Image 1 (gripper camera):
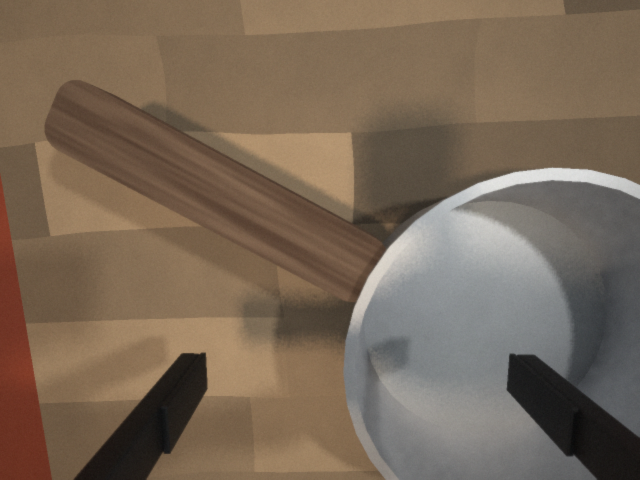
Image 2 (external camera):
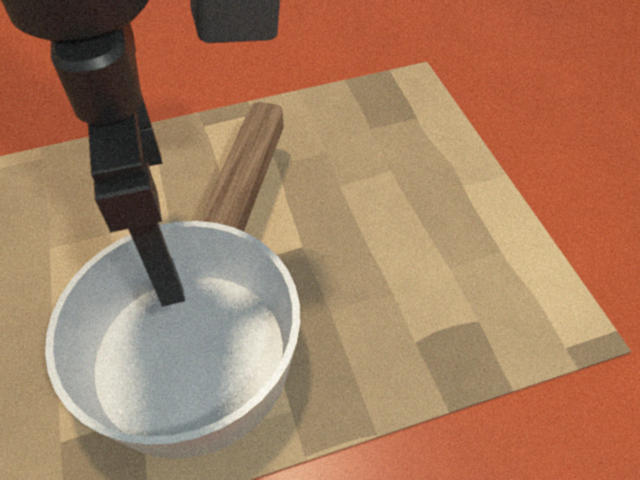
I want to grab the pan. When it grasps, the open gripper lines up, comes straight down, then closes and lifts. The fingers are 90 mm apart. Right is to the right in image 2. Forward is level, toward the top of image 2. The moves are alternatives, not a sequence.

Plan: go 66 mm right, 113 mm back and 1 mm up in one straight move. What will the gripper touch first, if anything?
Nothing

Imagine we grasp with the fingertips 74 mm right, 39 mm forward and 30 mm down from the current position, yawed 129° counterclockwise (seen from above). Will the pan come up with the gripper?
No

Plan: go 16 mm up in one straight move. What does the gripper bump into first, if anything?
Nothing
